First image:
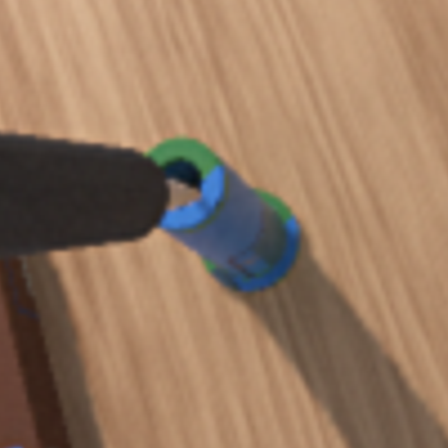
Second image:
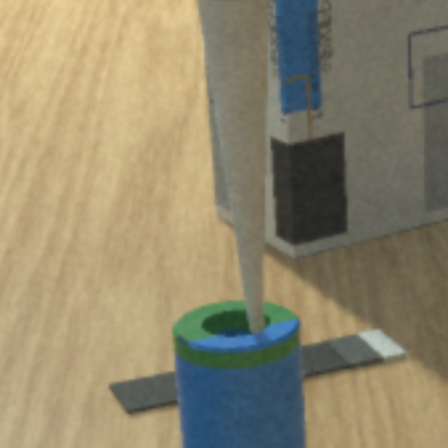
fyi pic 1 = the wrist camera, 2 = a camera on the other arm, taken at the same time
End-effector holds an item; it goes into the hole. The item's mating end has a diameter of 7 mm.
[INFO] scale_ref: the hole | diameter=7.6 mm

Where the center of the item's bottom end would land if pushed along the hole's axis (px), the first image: (197, 195)
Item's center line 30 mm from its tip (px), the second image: (238, 81)
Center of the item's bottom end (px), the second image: (256, 330)
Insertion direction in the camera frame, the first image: [0.43, 0.08, 0.90]
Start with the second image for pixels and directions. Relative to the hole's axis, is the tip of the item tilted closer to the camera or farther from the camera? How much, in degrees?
Farther, 14°
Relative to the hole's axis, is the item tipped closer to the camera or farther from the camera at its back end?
Closer
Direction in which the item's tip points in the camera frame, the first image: [0.36, -0.14, 0.92]
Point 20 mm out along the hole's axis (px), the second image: (223, 146)
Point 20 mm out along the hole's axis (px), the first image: (133, 147)
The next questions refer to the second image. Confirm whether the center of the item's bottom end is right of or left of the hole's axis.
Right
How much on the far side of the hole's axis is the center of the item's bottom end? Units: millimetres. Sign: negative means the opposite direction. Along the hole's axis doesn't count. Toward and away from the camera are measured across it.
-3.0
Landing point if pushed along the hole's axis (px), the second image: (256, 332)
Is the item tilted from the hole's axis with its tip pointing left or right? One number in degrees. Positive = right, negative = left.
0
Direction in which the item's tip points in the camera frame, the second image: [0.07, 0.79, 0.61]
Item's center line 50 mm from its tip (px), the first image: (104, 194)
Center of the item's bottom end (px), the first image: (197, 195)
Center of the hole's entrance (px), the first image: (177, 183)
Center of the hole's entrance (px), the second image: (236, 322)
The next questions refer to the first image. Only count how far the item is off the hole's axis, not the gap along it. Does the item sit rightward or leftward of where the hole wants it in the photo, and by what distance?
Rightward, 3.0 mm
